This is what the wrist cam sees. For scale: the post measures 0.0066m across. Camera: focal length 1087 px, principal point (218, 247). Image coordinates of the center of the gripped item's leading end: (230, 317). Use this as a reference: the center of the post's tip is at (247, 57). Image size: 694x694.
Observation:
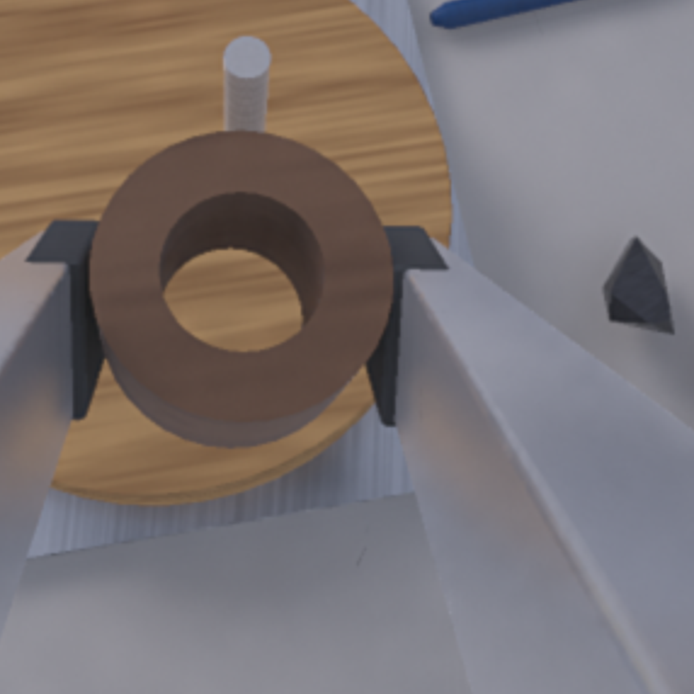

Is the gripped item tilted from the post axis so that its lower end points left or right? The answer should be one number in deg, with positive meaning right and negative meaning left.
-3

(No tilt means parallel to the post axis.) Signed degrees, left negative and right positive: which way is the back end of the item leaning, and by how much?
+3°

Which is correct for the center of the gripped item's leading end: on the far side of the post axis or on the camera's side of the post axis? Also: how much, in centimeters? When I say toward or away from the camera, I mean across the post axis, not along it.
3.82 cm to the camera's side

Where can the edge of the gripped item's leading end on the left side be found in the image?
(100, 312)

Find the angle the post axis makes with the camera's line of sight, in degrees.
28

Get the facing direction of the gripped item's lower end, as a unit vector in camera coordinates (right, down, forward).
[-0.05, 0.31, 0.95]

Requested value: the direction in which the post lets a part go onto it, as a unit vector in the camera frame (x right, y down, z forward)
[0.01, 0.31, 0.95]

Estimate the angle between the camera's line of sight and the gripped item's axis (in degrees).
15

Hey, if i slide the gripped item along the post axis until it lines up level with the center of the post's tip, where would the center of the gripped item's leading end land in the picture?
(230, 319)

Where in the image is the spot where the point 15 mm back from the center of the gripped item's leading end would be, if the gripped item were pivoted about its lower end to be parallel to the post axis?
(230, 284)

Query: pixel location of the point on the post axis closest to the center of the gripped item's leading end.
(247, 53)
